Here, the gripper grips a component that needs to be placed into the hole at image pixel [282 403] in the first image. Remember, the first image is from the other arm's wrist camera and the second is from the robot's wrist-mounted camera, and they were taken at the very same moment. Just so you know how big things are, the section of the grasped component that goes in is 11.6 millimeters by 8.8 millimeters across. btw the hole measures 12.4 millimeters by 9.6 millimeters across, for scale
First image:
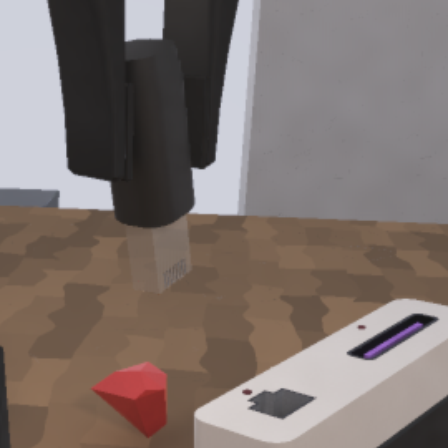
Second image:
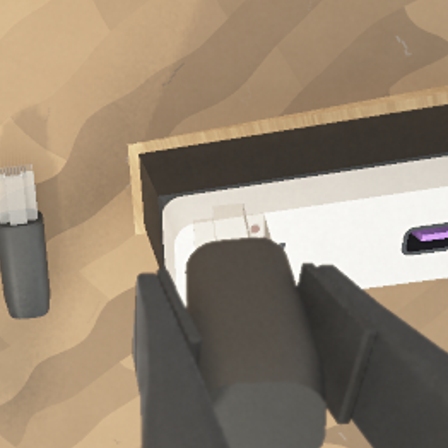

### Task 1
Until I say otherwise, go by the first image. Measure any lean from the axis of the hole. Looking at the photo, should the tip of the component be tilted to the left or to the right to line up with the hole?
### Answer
To the left.
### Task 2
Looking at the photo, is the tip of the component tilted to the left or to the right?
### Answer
To the right.
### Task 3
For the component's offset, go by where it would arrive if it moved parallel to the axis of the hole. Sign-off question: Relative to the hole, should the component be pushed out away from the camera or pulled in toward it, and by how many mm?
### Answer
In toward the camera, 1.8 mm
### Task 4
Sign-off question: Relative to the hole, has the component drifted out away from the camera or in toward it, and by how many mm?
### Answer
Out away from the camera, 1.8 mm
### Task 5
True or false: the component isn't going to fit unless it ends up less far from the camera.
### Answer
True
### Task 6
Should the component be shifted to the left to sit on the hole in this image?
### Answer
No
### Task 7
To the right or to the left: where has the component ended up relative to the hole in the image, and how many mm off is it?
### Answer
To the left, 25.2 mm
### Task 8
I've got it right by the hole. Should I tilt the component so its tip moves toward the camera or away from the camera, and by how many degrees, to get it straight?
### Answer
Tip toward the camera, 9°
